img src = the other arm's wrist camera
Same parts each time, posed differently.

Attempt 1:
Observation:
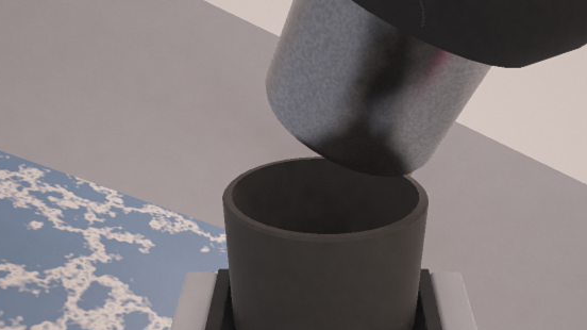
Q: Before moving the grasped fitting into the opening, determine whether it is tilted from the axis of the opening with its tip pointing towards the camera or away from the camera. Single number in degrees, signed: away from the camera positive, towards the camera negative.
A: +15
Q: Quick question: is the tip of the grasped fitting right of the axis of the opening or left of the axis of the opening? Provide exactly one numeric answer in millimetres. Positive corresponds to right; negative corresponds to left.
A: +3
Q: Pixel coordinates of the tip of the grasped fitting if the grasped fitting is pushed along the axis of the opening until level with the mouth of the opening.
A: [346, 172]
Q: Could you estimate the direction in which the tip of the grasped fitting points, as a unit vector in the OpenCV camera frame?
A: [-0.38, 0.65, 0.66]

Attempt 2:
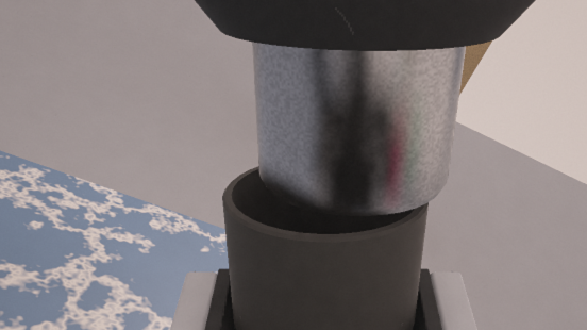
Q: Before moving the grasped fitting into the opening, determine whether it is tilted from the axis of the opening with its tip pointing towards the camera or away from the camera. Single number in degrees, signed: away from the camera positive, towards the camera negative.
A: 0
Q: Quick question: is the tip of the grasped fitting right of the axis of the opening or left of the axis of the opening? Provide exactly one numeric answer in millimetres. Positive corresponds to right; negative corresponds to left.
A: +4
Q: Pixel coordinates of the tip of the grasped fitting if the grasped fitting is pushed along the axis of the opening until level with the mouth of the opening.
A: [352, 188]
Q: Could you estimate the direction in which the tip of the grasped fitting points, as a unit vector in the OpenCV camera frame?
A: [-0.01, 0.86, 0.51]

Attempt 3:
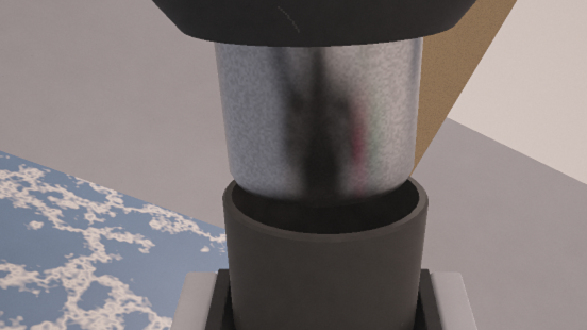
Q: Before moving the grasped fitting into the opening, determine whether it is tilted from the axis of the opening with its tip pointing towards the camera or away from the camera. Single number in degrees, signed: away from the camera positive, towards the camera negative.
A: +2
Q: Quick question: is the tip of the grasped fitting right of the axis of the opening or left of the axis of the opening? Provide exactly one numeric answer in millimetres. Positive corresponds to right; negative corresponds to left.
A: -1
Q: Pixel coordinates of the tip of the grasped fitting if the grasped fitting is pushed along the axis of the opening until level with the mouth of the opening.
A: [321, 183]
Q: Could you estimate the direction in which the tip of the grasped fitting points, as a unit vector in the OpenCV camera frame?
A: [0.02, 0.85, 0.53]

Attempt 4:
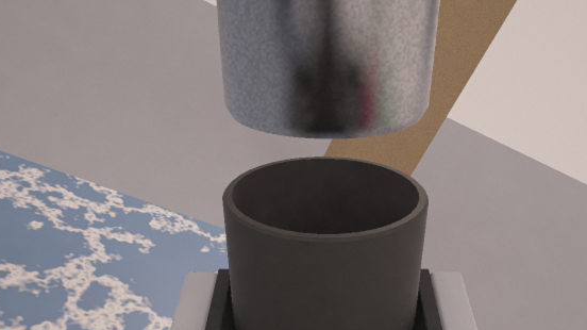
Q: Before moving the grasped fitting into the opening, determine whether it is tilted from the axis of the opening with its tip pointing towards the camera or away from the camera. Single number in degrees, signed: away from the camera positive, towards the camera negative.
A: 0
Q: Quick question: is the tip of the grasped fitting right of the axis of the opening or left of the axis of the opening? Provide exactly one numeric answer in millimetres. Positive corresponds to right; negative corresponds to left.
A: 0
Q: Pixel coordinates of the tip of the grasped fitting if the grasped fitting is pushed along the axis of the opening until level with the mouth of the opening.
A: [325, 190]
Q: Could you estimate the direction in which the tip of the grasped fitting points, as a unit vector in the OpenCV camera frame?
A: [-0.01, 0.86, 0.51]

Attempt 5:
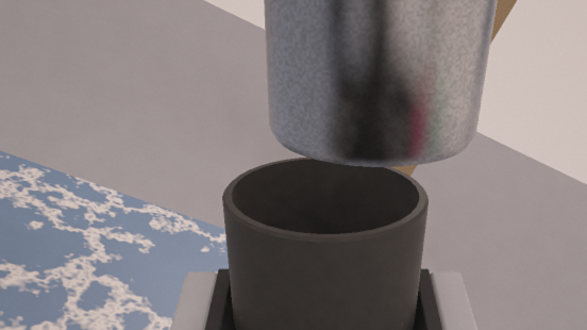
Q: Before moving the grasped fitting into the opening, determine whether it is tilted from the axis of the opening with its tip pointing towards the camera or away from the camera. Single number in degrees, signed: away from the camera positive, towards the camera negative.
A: 0
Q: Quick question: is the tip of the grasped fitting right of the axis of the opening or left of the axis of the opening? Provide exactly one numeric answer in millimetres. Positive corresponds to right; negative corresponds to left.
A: +6
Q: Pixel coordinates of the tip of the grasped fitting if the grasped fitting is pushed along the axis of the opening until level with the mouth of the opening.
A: [367, 197]
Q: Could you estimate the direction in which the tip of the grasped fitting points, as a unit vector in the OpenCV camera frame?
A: [-0.01, 0.86, 0.51]

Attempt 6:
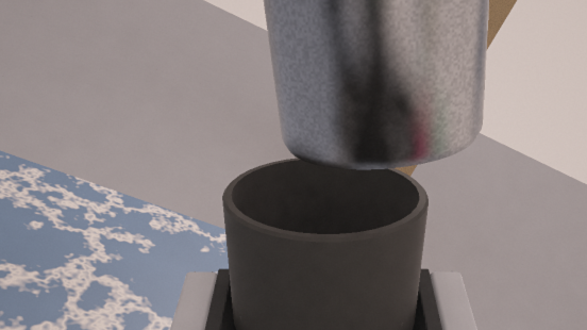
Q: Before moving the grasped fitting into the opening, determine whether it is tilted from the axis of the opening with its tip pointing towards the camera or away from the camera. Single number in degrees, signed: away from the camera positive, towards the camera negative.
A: 0
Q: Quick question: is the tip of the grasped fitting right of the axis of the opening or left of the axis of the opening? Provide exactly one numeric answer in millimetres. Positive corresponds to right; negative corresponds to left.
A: +7
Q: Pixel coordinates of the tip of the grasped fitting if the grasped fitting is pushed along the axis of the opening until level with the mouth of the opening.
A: [376, 191]
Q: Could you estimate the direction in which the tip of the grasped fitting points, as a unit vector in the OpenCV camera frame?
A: [0.09, 0.87, 0.49]

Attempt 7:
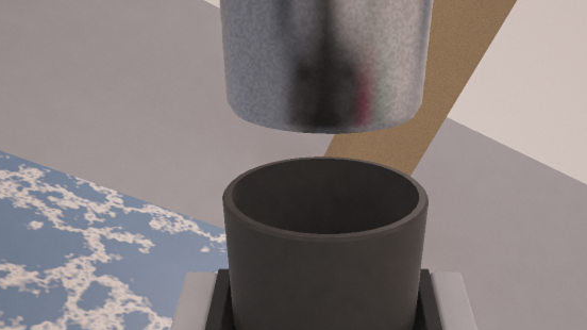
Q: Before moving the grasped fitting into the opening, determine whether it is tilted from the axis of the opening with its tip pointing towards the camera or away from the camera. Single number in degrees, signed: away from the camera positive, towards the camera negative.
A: 0
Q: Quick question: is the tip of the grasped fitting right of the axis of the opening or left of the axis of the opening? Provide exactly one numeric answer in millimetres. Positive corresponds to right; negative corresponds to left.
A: 0
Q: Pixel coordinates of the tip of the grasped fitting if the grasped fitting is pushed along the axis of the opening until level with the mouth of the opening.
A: [323, 181]
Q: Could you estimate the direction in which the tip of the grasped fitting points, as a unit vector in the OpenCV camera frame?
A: [-0.02, 0.86, 0.51]

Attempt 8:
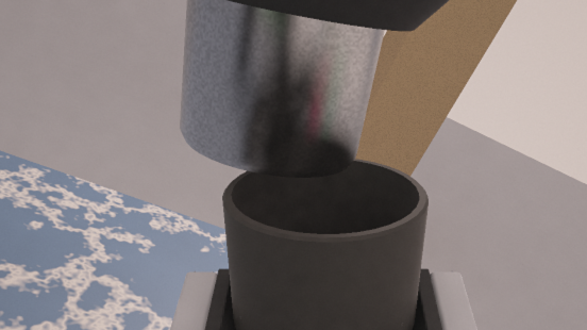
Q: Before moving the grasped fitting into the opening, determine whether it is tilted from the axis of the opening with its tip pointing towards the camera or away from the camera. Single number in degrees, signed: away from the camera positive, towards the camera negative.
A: -1
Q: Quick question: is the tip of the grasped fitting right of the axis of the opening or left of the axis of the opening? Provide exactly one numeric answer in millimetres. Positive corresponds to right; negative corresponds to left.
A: -8
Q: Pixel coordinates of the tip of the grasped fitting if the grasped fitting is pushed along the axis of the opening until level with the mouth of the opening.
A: [270, 171]
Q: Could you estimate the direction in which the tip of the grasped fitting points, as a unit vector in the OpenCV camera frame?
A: [-0.19, 0.86, 0.47]
